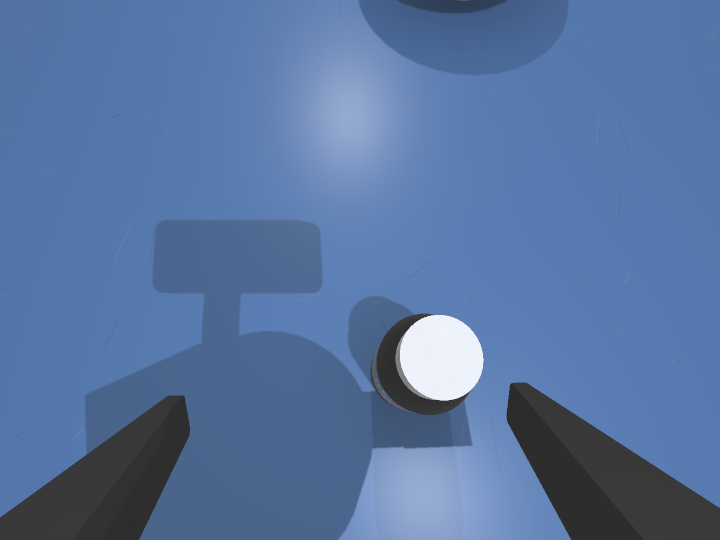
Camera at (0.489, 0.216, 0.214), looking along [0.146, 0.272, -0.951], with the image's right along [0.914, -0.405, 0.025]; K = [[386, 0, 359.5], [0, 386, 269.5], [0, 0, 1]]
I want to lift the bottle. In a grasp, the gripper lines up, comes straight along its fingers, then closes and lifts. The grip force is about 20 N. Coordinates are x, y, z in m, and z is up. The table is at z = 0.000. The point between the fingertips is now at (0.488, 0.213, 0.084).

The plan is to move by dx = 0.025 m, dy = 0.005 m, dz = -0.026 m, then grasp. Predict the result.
It's held firmly, and lifts cleanly.

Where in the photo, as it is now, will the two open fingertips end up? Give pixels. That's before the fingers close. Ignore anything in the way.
(272, 370) and (529, 361)

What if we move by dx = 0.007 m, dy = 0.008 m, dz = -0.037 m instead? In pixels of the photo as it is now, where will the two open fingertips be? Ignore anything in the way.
(235, 382) and (479, 373)

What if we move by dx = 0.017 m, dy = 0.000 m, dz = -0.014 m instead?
(249, 391) and (532, 380)

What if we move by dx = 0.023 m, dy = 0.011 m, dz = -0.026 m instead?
(263, 356) and (518, 348)

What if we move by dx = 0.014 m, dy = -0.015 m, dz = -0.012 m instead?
(255, 436) and (551, 424)
